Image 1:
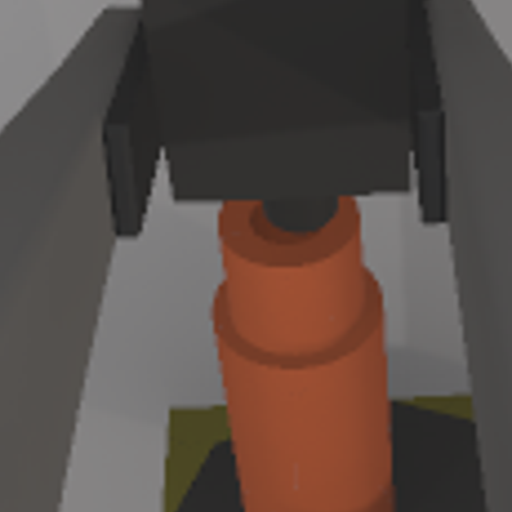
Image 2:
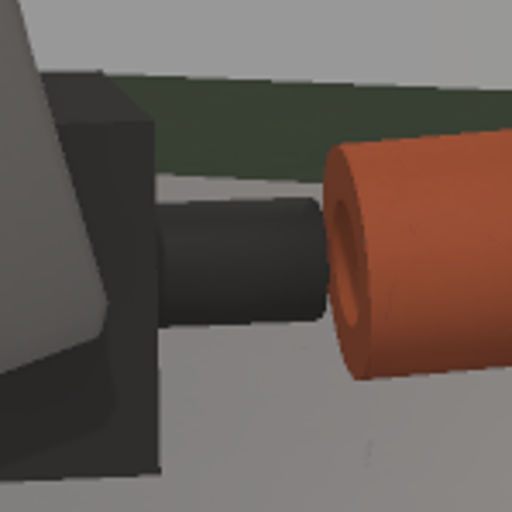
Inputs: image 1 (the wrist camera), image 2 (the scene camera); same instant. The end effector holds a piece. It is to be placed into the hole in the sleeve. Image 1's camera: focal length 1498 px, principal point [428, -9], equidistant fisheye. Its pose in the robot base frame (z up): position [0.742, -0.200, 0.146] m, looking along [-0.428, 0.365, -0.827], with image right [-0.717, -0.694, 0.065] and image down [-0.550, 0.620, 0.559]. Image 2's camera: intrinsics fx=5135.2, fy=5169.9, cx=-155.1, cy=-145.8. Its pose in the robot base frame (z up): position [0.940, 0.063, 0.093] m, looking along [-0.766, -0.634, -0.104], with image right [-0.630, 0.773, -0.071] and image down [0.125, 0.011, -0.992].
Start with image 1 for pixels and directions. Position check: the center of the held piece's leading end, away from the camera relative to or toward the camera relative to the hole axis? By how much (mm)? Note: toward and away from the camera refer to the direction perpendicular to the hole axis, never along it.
toward, 0.2 mm

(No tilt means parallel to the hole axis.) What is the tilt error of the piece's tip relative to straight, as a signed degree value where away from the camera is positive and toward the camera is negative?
+3°

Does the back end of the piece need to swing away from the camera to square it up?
Yes

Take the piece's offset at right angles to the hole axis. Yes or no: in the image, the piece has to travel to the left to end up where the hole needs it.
Yes
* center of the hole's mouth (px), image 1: [288, 217]
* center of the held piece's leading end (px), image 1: [301, 207]
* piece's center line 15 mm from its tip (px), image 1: [290, 97]
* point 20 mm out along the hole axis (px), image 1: [273, 63]
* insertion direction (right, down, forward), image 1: [0.01, 0.83, 0.56]
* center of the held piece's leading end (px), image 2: [317, 258]
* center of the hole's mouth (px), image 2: [346, 262]
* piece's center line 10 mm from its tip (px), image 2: [162, 265]
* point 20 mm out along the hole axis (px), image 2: [34, 290]
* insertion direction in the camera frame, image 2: [0.99, -0.08, 0.09]
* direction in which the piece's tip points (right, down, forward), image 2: [0.99, -0.03, 0.10]
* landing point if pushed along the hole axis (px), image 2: [341, 256]
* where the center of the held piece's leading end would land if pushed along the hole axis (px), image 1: [302, 218]
